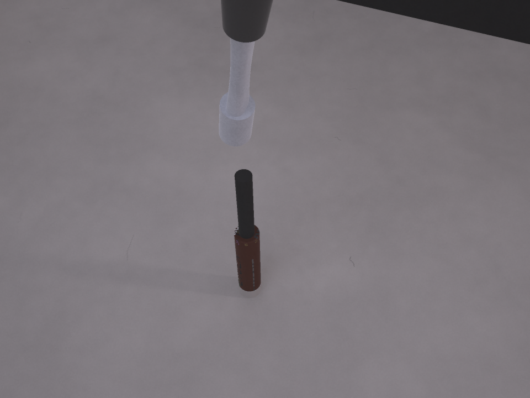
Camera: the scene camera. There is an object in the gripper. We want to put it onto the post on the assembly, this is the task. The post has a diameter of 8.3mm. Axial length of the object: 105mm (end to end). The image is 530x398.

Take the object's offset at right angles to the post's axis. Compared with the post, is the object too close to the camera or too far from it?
Too close

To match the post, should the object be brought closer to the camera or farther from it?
Farther

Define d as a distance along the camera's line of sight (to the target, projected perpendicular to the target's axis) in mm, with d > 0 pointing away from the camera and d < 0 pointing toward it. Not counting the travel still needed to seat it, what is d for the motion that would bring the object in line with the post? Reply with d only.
4

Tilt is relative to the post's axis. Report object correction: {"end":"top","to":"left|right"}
{"end":"top","to":"left"}

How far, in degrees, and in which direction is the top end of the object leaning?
5° to the right

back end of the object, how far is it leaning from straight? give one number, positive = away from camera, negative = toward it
-16°

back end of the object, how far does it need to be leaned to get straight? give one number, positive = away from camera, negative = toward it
+16°

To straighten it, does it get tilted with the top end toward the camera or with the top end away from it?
Top away

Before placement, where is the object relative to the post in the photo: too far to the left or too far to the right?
It's too far to the left.

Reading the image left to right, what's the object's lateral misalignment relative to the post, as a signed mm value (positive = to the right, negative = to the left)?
-2 mm
